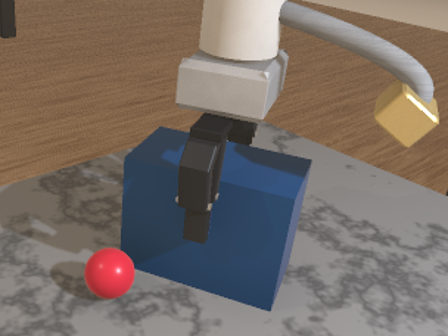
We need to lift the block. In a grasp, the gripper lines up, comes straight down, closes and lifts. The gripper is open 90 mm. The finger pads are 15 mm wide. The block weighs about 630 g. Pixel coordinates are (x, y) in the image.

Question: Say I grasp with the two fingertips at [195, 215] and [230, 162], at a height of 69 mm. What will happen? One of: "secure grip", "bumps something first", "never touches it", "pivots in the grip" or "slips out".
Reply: secure grip
